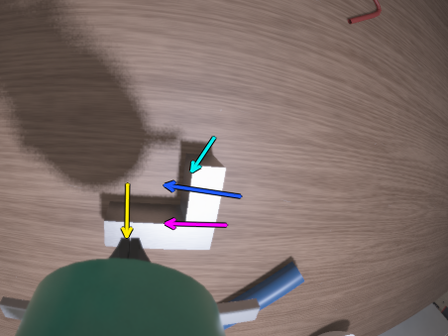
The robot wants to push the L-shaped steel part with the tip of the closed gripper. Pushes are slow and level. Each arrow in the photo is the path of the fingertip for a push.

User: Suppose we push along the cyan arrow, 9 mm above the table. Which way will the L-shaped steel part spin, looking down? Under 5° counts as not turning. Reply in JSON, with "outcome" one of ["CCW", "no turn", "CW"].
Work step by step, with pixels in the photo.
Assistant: The push goes from [214, 137] to [191, 171].
In the photo, it goes mostly down.
The center of mass is at [172, 212]. Projected to the push's height, it's at [171, 208].
The push's line passes through the center of mass.
Pushing down, through the center of mass, slides it with almost no turn.
Answer: {"outcome": "no turn"}
